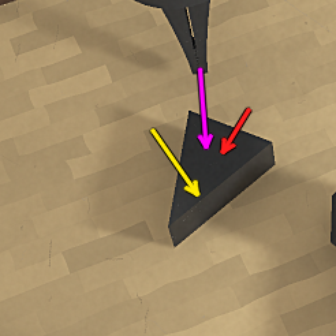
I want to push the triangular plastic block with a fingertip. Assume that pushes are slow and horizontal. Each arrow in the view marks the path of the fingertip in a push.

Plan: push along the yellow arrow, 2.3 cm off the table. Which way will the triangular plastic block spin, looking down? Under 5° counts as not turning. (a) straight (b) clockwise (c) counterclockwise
c
